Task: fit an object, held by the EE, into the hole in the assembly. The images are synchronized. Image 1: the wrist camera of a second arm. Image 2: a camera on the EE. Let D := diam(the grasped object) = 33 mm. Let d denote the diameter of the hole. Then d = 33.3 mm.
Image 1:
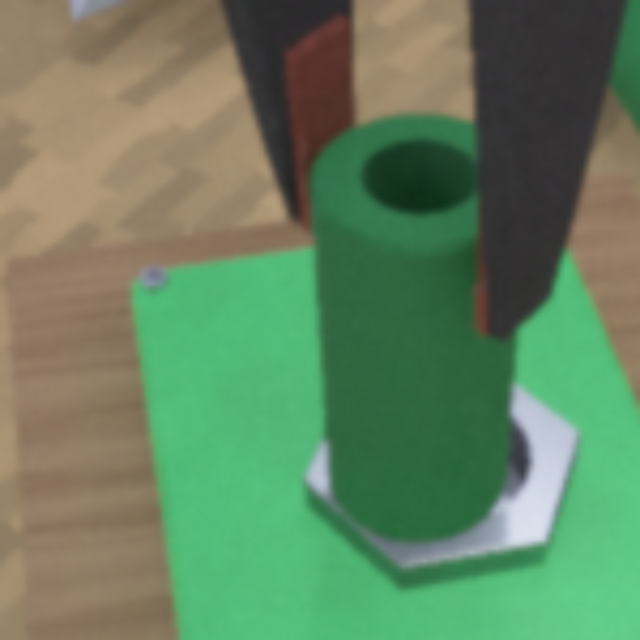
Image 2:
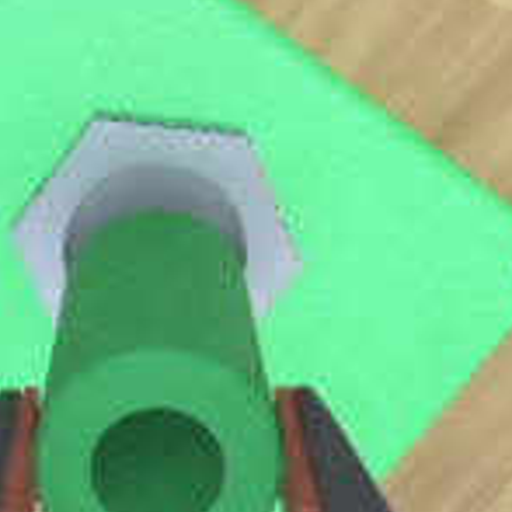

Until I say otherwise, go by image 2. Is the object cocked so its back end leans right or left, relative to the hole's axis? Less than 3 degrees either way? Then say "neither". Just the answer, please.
neither

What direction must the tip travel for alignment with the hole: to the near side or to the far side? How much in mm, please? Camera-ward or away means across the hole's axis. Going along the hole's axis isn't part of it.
Near side, 8.0 mm

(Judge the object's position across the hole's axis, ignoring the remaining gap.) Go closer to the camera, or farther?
Closer.
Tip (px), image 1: [417, 472]
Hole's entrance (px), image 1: [444, 454]
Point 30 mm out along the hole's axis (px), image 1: [448, 342]
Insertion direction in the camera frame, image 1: [0.00, 0.66, 0.75]
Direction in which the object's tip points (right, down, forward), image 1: [0.00, 0.66, 0.75]
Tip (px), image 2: [155, 297]
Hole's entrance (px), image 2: [155, 251]
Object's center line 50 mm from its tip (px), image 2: [156, 411]
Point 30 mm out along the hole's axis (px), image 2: [155, 307]
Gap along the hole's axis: 2.2 mm
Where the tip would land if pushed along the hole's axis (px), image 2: [155, 293]
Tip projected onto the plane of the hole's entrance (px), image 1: [416, 479]

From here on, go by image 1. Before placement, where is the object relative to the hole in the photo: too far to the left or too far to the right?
It's too far to the left.

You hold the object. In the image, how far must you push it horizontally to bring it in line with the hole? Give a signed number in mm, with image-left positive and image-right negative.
-5.0 mm
